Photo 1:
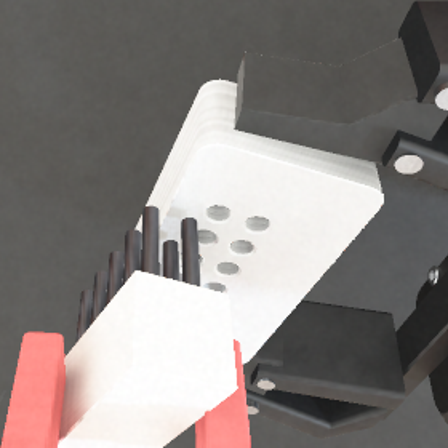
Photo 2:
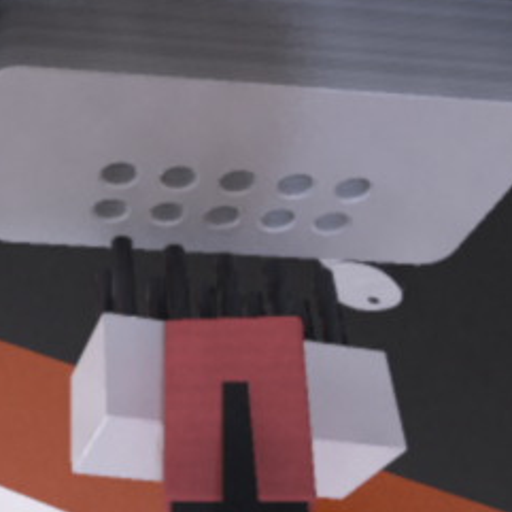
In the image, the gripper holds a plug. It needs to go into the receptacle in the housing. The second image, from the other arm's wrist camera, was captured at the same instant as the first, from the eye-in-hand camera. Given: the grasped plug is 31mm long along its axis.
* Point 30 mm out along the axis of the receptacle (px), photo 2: [248, 401]
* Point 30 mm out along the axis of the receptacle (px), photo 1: [203, 420]

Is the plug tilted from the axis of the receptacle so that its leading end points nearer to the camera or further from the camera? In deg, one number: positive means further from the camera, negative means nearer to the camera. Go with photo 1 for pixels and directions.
-1

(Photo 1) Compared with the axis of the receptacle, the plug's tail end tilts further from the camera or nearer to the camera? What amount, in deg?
1° further
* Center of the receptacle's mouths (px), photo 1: [209, 265]
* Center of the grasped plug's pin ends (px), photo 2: [214, 274]

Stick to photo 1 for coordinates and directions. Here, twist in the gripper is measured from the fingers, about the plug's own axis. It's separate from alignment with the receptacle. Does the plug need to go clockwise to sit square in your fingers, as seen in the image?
No
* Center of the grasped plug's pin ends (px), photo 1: [135, 260]

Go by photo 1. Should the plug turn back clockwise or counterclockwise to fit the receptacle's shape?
counterclockwise
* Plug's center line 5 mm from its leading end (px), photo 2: [217, 301]

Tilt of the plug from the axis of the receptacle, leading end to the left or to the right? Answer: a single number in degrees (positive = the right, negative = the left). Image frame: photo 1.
-5

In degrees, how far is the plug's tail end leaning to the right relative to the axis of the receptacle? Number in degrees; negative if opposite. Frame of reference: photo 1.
5
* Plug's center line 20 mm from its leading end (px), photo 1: [131, 360]
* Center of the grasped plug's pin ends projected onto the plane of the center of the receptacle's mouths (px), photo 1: [136, 250]

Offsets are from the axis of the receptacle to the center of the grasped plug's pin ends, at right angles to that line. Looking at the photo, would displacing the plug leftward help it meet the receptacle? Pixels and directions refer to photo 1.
No

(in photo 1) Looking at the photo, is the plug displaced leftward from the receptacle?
Yes
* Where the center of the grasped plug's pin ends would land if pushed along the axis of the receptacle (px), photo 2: [213, 260]
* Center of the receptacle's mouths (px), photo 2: [229, 201]
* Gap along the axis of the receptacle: 0.0024 m

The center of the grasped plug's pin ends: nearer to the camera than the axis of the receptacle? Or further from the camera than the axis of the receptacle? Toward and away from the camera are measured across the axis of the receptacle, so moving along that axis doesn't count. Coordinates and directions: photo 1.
Nearer

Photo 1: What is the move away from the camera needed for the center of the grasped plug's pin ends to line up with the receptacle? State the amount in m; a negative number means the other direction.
0.0025
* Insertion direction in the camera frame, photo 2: [0.00, -0.90, 0.44]

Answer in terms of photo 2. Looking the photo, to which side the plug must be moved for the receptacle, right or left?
Right

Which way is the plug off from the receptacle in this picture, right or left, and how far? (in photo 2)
Left, 3.1 mm

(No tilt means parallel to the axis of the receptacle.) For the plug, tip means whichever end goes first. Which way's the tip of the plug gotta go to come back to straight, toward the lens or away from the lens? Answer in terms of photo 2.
Toward

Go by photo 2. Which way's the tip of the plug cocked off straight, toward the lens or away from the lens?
Away
